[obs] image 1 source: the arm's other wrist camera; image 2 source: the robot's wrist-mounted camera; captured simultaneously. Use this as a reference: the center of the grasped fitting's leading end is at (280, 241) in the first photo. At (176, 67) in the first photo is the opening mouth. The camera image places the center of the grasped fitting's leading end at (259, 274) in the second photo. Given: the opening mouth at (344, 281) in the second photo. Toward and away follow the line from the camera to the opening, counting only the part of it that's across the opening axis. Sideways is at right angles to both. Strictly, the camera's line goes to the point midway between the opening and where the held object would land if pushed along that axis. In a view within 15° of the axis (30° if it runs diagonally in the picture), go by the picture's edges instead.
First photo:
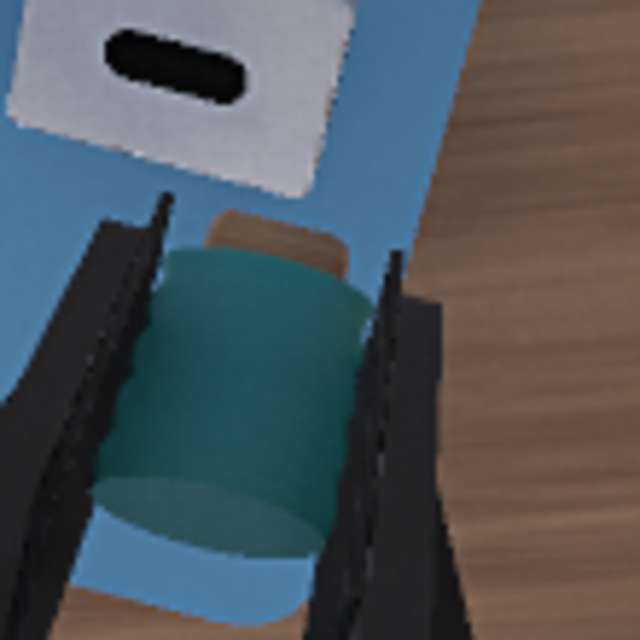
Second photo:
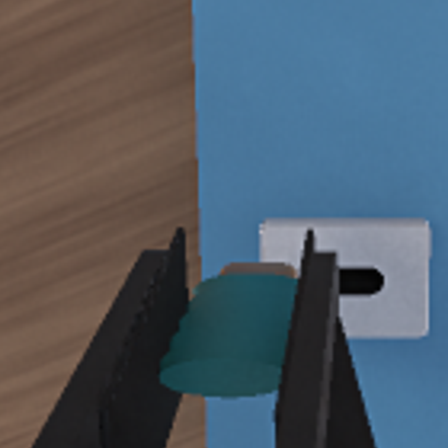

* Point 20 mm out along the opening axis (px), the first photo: (113, 200)
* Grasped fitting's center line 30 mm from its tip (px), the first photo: (215, 490)
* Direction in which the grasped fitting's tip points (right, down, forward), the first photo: [0.06, -0.48, 0.88]
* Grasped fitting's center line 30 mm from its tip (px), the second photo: (228, 367)
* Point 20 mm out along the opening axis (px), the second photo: (343, 329)
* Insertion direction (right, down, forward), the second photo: [0.01, -0.28, 0.96]
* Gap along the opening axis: 11.9 mm
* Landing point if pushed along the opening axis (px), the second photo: (265, 248)
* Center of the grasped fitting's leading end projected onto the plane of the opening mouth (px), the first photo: (306, 160)
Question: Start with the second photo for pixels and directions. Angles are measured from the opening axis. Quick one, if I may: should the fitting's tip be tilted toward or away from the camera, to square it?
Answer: Away
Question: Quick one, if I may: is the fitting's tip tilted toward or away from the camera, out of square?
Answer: Toward
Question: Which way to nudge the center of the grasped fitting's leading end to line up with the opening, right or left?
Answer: Right
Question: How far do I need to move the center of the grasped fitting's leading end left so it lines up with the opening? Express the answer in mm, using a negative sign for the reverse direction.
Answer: -10.5
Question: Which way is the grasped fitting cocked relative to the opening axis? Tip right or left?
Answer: Right
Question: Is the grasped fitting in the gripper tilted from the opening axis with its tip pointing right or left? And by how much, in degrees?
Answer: Right, 2°
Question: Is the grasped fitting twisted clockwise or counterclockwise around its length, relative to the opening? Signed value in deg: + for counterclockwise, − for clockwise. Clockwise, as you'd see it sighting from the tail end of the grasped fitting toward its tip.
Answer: 0
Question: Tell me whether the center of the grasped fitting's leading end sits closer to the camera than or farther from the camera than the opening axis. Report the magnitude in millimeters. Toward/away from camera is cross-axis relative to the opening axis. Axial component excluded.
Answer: Closer, 2.9 mm
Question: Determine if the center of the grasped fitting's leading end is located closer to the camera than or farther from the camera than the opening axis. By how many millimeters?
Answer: Closer, 2.9 mm
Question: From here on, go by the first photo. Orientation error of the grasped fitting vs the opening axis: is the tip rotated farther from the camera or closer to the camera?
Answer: Farther
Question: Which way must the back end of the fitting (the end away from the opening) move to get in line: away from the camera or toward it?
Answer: Away from the camera
